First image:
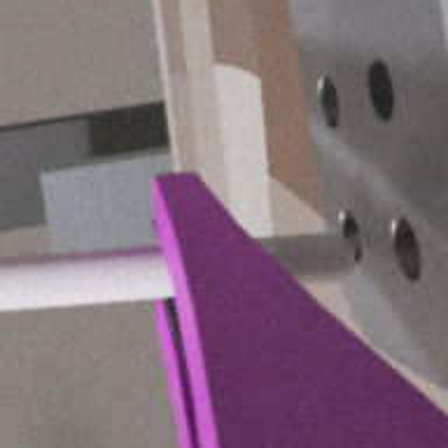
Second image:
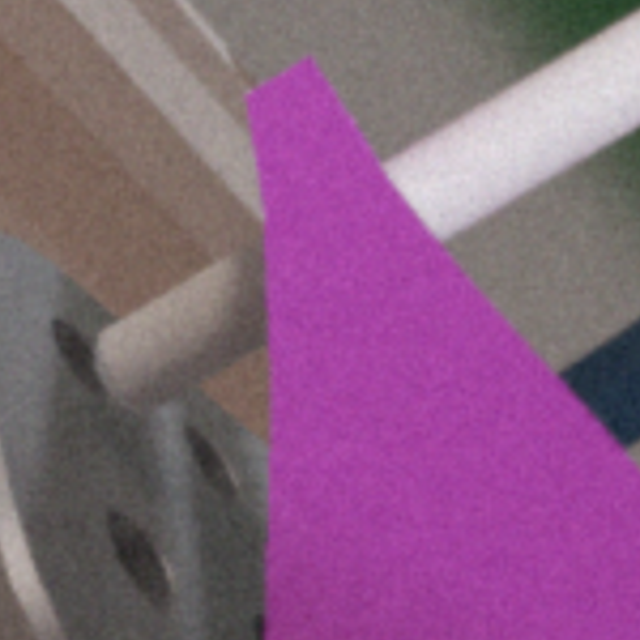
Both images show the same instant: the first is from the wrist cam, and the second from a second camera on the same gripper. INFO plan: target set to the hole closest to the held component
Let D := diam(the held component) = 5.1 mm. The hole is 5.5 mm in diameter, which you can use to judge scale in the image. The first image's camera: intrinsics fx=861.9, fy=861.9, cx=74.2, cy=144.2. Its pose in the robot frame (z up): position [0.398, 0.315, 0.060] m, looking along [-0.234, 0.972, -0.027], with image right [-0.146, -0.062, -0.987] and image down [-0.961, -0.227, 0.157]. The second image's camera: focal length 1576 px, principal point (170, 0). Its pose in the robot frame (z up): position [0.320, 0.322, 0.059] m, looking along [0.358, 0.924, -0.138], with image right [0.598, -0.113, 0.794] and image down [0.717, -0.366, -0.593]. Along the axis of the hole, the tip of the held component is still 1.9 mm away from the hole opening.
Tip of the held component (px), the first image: (348, 256)
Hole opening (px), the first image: (350, 235)
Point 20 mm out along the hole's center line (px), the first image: (160, 266)
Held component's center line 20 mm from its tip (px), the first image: (146, 271)
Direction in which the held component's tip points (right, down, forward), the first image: [1.00, -0.07, 0.05]
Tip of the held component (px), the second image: (111, 381)
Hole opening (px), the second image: (82, 358)
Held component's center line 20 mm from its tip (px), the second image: (428, 192)
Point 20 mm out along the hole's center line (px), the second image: (366, 155)
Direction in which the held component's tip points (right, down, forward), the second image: [-0.84, 0.53, 0.11]
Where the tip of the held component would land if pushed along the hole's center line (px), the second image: (84, 400)
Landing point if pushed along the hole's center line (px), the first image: (367, 253)
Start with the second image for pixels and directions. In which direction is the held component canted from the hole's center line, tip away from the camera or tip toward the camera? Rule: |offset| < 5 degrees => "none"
none
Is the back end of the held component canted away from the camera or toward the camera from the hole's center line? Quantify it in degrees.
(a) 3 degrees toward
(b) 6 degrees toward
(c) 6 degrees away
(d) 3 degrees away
d
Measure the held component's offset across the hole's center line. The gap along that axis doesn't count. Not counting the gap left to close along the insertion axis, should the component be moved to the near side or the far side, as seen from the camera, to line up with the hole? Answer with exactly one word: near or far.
far
